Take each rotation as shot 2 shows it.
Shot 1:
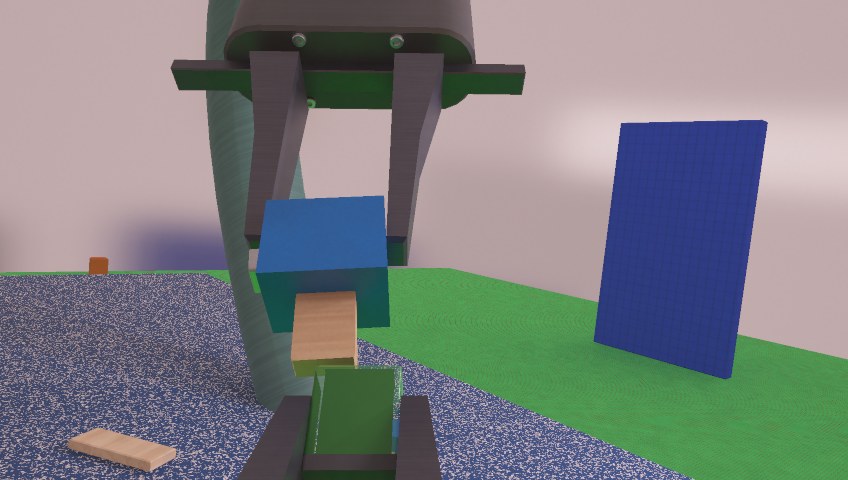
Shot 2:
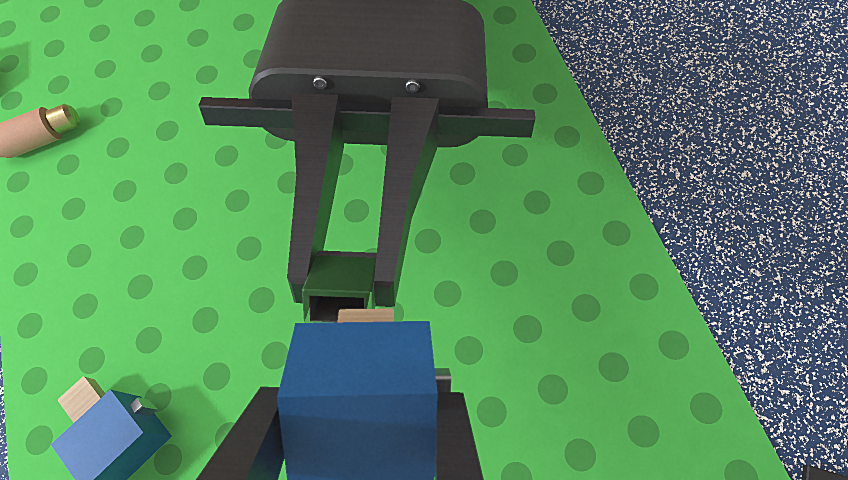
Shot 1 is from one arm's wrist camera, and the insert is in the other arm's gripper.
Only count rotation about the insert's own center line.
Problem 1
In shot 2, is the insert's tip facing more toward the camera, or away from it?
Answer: away
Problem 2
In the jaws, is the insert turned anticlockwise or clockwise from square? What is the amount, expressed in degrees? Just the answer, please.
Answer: 0.0°
